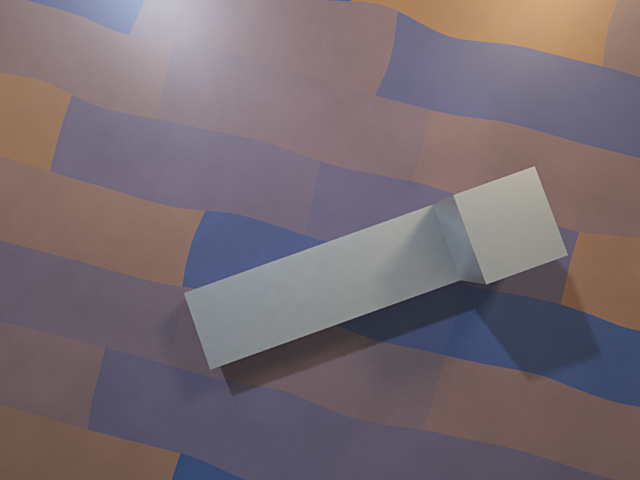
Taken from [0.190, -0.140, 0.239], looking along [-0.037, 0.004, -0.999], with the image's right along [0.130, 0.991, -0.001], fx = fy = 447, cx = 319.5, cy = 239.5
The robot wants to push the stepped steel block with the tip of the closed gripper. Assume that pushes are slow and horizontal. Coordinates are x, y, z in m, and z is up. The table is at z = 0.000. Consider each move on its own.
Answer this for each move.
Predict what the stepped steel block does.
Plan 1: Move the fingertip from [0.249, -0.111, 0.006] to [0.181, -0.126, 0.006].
It slides, and turns clockwise by about 35° (seen from above).
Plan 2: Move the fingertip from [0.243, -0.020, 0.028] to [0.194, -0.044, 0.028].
It slides, and turns counterclockwise by about 10° (seen from above).
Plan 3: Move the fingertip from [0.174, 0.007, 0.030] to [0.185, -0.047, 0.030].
It slides along with almost no turn.
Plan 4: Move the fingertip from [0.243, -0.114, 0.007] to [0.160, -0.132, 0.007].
It slides, and turns clockwise by about 50° (seen from above).
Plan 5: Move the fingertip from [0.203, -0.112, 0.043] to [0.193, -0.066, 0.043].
It slides along with almost no turn.
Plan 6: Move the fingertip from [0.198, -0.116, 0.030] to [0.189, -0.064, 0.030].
It slides along with almost no turn.
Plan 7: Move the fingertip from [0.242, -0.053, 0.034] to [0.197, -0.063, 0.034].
It slides, and turns counterclockwise by about 10° (seen from above).
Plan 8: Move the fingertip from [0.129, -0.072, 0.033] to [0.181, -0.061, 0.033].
It slides, and turns clockwise by about 15° (seen from above).
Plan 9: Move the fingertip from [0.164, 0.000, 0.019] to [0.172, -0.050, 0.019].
It slides along with almost no turn.
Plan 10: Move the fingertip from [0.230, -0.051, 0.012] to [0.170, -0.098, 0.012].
It slides, and turns counterclockwise by about 35° (seen from above).
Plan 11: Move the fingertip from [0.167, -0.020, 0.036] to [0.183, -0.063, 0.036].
It slides along with almost no turn.
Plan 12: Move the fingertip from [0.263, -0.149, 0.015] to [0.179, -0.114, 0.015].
It slides, and turns clockwise by about 35° (seen from above).
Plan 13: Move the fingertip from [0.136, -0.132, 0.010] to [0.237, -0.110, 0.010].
It slides, and turns counterclockwise by about 50° (seen from above).
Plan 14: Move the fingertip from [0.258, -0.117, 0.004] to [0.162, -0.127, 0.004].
It slides, and turns clockwise by about 45° (seen from above).
